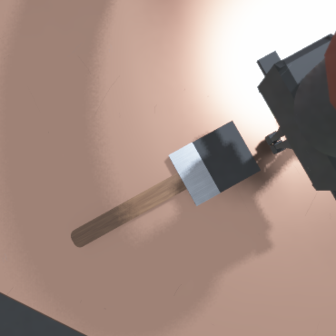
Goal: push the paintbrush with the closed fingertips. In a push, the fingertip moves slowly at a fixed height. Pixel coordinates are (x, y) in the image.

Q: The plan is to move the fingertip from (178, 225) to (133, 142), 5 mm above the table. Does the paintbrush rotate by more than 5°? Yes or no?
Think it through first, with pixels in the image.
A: In the image, it goes mostly up.
The center of mass is at (182, 181).
The push's line passes left of the center of mass.
Pushing up, left of the center of mass, turns it clockwise.
Answer: Yes
